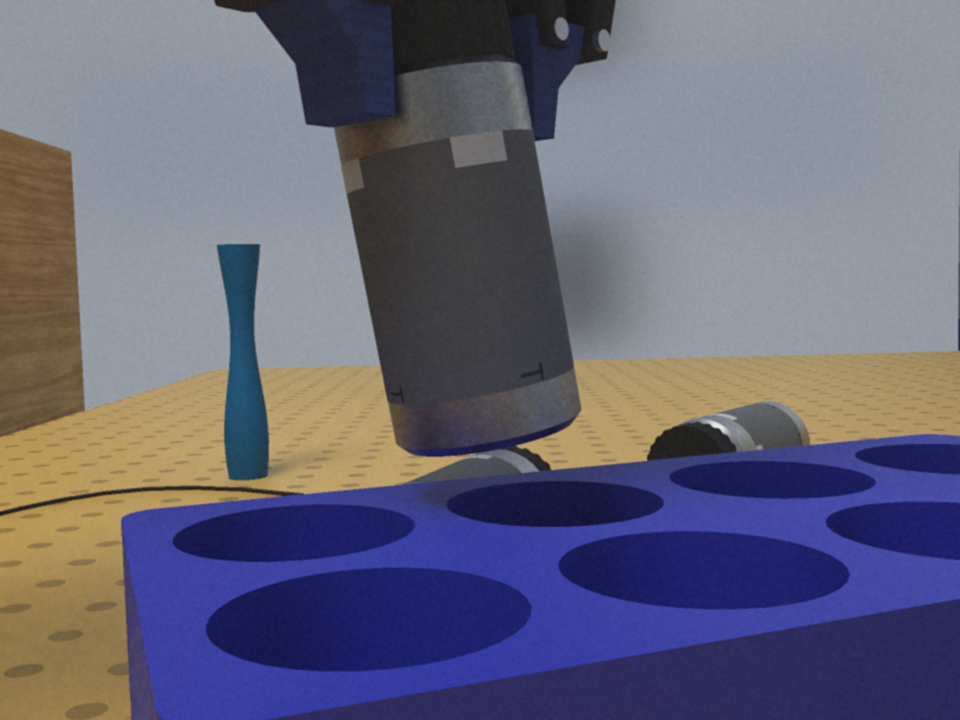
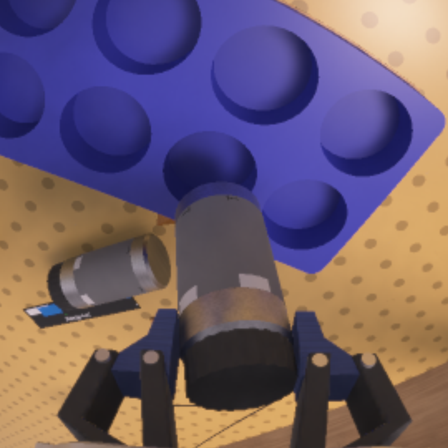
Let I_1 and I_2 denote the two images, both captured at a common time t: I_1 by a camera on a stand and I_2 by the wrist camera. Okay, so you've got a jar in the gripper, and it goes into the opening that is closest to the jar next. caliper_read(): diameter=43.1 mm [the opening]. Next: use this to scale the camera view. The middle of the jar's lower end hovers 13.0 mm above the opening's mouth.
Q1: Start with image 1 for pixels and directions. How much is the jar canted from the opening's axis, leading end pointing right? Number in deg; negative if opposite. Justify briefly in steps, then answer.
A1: Leading end at x=490, y=433
50 mm back along its center line: x=444, y=189
If it were straight, that would be at x=484, y=185
The difference has a component of 39.0 px left
At about 5.02 px/mm, that's 39.0 / 5.02 = 7.8 mm
Its tail end leans asin(7.8 / 50) = 9° that way, so its leading end points right
Answer: 9

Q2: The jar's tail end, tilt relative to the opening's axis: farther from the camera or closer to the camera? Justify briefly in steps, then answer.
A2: If it were straight, the jar would be seen about 82° from end-on
It's seen about 79° from end-on
Its tail end leans 82 - 79 = 3° closer to the camera, so its leading end points farther from the camera
Answer: Closer

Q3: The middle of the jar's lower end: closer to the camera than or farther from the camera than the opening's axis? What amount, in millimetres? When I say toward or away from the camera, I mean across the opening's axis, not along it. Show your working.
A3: Image 1: leading end at x=490, y=433, opening at x=554, y=501
Image 2: leading end at x=217, y=213, opening at x=209, y=174
Let g be the gap along the axis, d the offset away from image 1's camera, and s the offset to the right in image 1
s ≈ -12.6 mm
In image 1 it looks 13.8 mm out along the axis: 0.98 g + 0.21 d + 0.01 s = 13.8
In image 2 it looks 5.9 mm across the axis (right is positive): -0.67 d - 0.75 s = 5.9
Solving: g = 13.1 mm, d = 5.3 mm
Answer: 5.3 mm farther
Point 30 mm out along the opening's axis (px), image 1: x=551, y=351
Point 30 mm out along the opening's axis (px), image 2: x=204, y=211
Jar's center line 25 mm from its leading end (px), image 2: x=223, y=253
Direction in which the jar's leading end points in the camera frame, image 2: [-0.12, -0.77, 0.63]
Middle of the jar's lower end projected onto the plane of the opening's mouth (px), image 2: x=219, y=197
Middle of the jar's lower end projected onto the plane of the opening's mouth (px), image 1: x=491, y=497

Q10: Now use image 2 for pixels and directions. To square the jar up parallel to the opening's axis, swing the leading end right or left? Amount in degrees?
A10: 8 deg right

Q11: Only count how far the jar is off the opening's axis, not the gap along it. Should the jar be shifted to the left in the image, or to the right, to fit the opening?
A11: It should be shifted to the left.

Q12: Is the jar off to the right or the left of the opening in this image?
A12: The right

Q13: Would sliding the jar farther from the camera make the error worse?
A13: Yes

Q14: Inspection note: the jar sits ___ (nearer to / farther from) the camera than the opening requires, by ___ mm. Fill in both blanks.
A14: Farther from, 12.5 mm
